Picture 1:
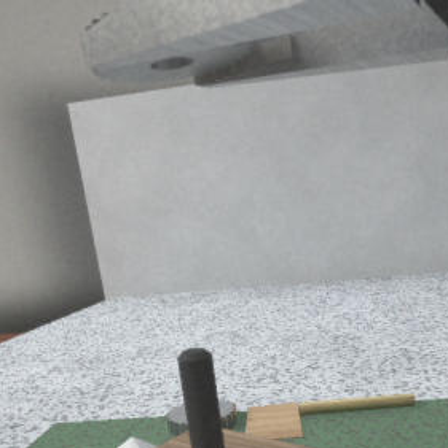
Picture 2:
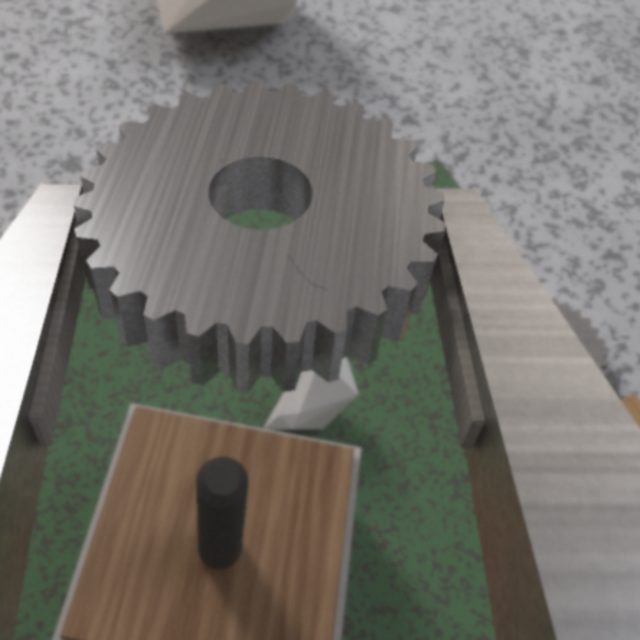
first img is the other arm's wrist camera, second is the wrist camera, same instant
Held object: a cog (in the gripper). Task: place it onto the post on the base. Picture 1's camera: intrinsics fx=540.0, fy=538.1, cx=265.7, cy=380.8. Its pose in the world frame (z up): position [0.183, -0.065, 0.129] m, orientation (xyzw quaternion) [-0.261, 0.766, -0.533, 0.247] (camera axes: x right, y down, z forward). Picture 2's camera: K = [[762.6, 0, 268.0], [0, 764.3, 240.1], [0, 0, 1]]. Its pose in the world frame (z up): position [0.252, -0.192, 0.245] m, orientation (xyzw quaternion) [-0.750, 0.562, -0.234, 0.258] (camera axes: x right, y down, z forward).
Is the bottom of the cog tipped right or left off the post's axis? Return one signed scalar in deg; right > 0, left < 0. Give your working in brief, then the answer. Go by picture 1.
Bottom at x=172, y=63
10 mm back along its center line: x=165, y=23
If it were straight, that would be at x=166, y=23
The difference has a component of 1.9 px left
At about 3.63 px/mm, that's 1.9 / 3.63 = 0.5 mm
Its rear end leans asin(0.5 / 10) = 3° that way, so its bottom points right
=> 3
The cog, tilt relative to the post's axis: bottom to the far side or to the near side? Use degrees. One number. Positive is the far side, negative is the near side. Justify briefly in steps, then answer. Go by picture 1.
Bottom at x=172, y=63
10 mm back along its center line: x=165, y=23
If it were straight, that would be at x=166, y=23
The difference has a component of 0.2 px to the near side
At about 1.21 px/mm, that's 0.2 / 1.21 = 0.2 mm
Its rear end leans asin(0.2 / 10) = 1° that way, so its bottom points to the far side
=> 1
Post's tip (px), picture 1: x=193, y=350
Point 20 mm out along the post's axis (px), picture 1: x=184, y=290
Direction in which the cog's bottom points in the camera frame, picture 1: [0.15, 0.93, 0.33]
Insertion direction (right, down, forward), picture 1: [0.10, 0.95, 0.31]
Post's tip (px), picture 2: x=222, y=477
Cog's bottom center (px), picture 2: x=259, y=243
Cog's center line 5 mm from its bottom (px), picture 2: x=260, y=216
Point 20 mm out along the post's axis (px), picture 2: x=224, y=435
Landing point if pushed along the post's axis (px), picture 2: x=238, y=498
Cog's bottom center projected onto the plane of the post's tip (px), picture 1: x=211, y=348
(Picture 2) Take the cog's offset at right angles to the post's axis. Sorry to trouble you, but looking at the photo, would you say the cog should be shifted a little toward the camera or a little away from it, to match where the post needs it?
away
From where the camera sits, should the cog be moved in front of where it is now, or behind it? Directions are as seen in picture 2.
behind
